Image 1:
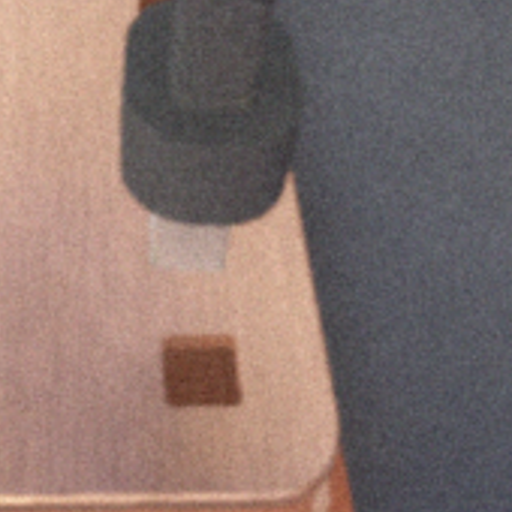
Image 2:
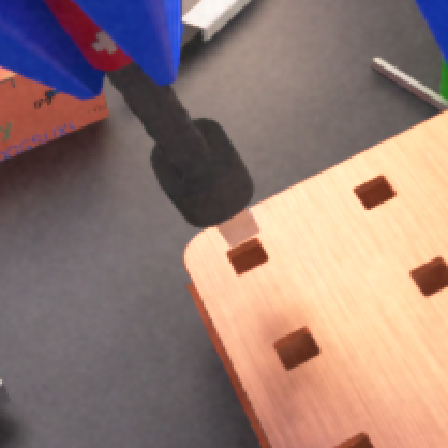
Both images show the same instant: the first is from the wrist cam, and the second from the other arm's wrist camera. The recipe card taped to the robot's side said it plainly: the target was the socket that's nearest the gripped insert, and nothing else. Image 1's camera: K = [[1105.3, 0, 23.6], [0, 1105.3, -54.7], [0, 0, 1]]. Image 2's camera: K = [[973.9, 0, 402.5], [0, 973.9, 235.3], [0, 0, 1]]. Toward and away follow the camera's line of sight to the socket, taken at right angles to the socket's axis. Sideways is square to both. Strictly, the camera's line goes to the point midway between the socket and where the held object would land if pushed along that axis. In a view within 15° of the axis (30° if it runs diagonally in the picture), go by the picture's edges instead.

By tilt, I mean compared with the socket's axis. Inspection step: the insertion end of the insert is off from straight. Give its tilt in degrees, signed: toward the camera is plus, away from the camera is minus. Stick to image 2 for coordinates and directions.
-3°
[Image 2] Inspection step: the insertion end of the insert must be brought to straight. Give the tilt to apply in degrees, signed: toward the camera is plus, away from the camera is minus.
3°
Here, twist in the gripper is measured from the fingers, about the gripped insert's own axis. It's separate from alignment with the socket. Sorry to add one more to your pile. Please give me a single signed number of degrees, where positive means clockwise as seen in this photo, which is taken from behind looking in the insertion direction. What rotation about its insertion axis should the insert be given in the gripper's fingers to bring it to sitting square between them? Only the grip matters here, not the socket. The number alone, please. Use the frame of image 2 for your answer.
25
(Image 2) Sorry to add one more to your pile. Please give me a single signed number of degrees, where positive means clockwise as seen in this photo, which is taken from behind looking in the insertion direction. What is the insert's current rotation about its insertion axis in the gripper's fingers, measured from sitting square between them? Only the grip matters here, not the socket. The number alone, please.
-25
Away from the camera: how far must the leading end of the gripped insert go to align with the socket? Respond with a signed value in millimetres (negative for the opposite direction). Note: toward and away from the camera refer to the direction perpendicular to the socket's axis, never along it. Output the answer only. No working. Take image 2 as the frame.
6
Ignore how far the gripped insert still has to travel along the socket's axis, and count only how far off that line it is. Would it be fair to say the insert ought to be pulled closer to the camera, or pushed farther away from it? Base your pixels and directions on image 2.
pushed
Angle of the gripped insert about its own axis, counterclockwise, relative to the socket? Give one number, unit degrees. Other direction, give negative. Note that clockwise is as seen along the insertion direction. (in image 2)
-2
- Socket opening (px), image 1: (200, 369)
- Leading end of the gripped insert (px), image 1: (185, 242)
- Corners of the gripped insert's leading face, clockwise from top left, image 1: (149, 211), (218, 215), (223, 275), (150, 270)
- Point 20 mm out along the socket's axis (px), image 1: (200, 274)
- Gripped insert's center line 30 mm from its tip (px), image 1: (214, 48)
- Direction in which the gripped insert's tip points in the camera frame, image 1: [0.00, 0.78, 0.63]
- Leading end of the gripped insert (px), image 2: (240, 228)
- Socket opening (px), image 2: (247, 256)
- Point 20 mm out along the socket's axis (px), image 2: (222, 204)
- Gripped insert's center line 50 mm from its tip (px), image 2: (143, 85)
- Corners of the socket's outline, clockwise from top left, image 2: (224, 252), (257, 235), (270, 259), (237, 276)
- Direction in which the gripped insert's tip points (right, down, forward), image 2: [0.23, 0.53, 0.82]
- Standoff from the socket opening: 17 mm
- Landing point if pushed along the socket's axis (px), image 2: (260, 270)
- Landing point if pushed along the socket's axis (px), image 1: (186, 322)
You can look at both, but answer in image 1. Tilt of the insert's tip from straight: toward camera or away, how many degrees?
Toward, 3°
